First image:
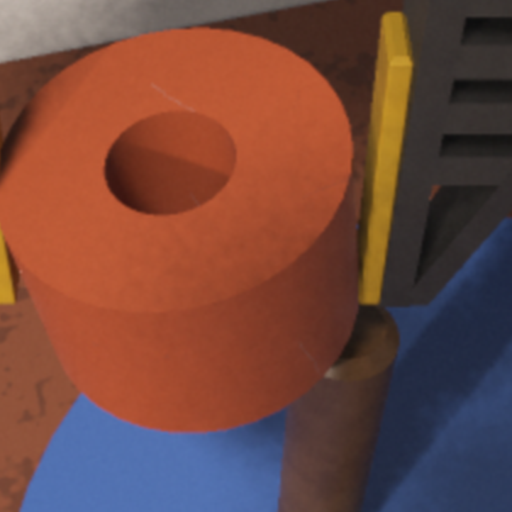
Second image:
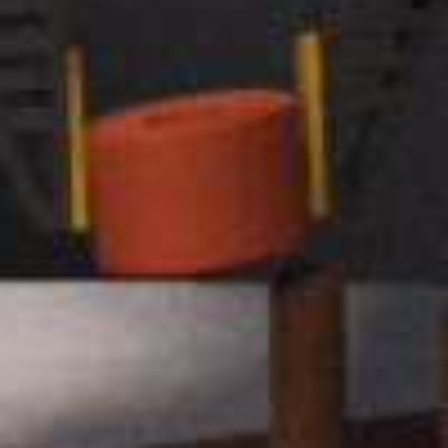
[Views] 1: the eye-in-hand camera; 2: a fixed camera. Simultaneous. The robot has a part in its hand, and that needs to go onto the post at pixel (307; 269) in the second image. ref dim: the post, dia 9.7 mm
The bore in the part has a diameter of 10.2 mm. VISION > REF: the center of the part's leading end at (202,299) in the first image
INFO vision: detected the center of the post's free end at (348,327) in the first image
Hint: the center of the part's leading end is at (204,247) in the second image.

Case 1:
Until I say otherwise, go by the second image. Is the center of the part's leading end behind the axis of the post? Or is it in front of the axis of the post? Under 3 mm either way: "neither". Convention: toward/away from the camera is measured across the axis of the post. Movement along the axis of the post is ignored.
neither

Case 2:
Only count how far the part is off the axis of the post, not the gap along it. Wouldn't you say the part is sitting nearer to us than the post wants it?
Yes

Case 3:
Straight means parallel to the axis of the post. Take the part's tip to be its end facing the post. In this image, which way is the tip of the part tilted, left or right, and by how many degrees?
Right, 7 degrees

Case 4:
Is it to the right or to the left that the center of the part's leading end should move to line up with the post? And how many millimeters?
13.0 mm right

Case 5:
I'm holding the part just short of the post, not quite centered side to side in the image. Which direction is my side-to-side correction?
Rightward.
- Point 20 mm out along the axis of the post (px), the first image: (373,171)
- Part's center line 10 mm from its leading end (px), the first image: (184,225)
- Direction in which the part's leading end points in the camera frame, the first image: [0.13, 0.41, 0.90]
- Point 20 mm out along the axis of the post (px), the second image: (306,113)
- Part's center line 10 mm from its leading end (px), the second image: (193,171)
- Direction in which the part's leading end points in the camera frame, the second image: [0.18, 0.94, 0.28]
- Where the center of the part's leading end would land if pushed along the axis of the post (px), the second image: (205,275)
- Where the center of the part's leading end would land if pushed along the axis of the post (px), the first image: (203,323)
